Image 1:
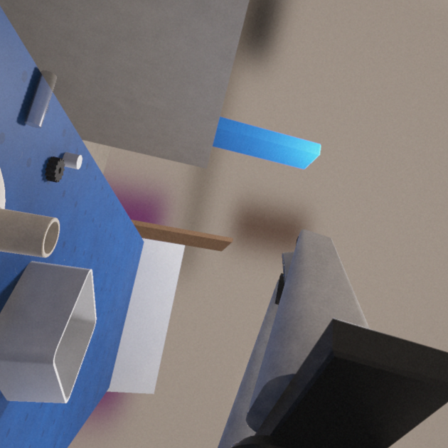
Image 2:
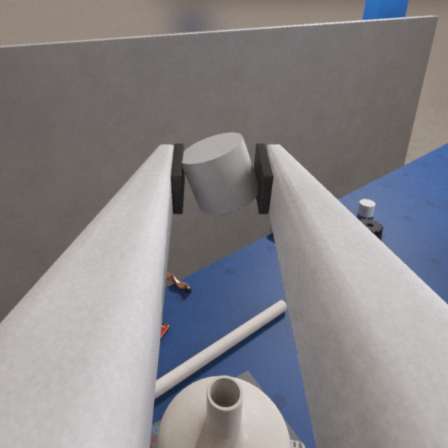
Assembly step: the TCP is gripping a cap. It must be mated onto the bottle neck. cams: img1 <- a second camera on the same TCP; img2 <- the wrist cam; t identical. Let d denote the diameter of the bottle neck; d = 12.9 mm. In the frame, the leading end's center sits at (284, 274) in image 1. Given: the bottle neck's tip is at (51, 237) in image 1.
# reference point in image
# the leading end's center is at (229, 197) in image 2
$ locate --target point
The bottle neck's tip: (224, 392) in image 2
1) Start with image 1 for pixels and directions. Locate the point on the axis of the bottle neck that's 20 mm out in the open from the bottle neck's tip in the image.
(119, 248)

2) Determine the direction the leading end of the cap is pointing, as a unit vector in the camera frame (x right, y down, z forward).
[-0.99, 0.09, -0.10]

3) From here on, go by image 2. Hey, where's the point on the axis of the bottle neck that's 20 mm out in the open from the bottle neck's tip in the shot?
(226, 351)

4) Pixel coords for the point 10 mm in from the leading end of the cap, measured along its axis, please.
(216, 164)

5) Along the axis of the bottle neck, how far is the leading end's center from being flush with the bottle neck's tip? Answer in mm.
77.7 mm

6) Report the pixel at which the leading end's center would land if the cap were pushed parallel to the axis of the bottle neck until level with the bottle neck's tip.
(223, 394)

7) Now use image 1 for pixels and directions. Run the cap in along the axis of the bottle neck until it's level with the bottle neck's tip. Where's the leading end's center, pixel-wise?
(50, 238)

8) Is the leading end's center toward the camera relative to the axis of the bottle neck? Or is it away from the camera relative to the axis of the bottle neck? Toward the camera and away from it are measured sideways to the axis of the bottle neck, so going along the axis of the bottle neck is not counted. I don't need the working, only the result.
Toward

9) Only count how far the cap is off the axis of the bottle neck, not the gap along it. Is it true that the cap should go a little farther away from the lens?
Yes

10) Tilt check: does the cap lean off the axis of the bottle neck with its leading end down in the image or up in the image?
Down

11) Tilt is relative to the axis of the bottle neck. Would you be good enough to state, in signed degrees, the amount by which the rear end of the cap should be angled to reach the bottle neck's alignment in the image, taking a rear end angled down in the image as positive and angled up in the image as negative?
+15°

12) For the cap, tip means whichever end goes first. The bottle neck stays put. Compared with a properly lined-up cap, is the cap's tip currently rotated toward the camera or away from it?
The tip is rotated 14° away from the camera.

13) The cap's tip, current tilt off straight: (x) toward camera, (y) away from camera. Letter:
y

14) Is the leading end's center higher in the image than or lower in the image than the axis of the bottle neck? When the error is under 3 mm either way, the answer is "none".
none

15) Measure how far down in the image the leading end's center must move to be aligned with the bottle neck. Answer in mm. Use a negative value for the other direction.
-0.2
